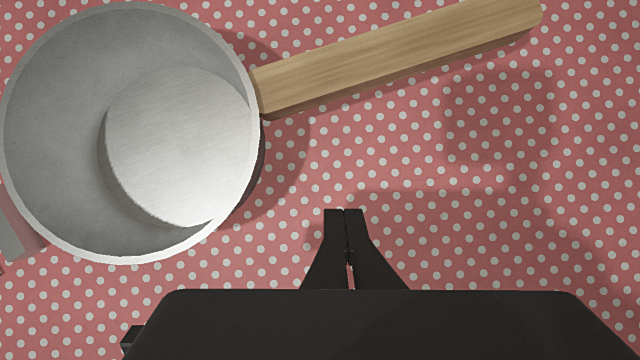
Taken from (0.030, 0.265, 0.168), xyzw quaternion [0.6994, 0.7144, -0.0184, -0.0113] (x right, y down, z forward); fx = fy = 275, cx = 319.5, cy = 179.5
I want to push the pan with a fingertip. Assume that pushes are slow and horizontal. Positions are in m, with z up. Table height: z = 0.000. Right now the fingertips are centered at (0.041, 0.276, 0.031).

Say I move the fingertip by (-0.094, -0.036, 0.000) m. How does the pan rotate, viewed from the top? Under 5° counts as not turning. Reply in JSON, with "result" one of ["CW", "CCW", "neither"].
{"result": "CCW"}

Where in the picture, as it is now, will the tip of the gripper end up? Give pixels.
(276, 29)

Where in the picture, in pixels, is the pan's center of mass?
(185, 134)
